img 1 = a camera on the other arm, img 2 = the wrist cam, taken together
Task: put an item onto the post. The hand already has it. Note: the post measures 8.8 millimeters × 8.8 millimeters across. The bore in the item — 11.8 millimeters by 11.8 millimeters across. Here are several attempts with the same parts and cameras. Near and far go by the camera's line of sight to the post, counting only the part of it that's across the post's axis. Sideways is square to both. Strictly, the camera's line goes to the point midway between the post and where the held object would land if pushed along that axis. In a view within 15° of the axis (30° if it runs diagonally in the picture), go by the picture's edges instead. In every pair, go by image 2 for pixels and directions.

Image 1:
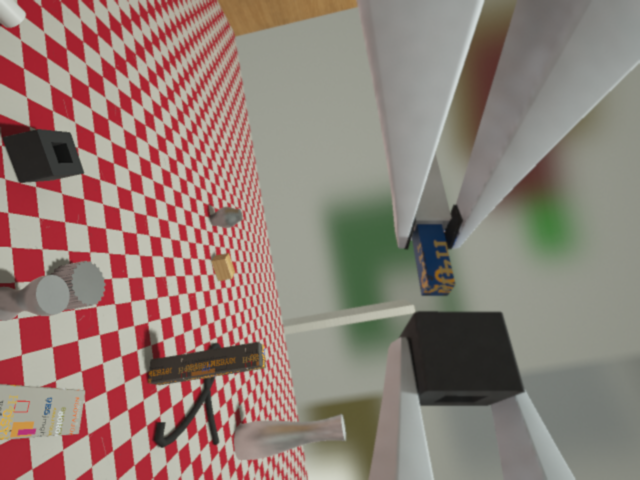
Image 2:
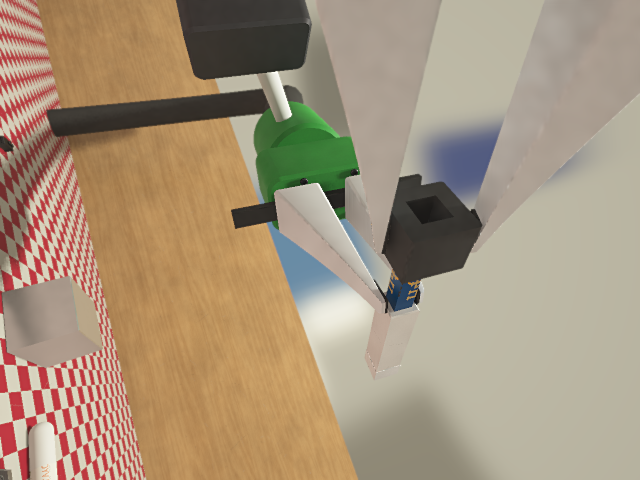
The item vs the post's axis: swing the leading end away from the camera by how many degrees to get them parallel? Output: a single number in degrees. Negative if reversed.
0

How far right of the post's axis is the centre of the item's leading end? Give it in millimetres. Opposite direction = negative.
1.4

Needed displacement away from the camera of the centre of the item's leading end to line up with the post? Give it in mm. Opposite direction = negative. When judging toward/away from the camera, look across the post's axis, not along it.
0.5

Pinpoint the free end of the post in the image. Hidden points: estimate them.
(408, 268)

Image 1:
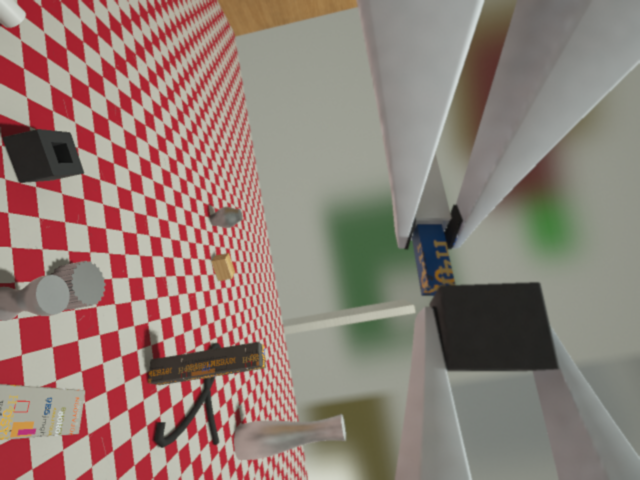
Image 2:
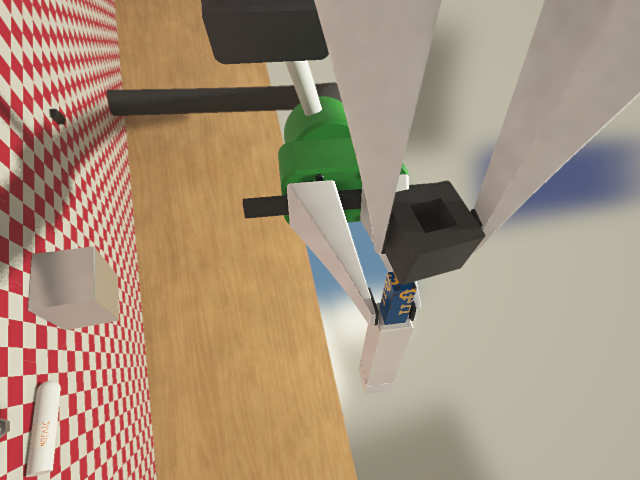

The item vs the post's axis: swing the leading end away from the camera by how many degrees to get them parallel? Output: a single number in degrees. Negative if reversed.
-10

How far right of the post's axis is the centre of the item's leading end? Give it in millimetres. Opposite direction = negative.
2.1

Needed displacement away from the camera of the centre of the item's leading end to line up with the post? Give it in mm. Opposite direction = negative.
-12.6

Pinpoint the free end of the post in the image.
(401, 280)
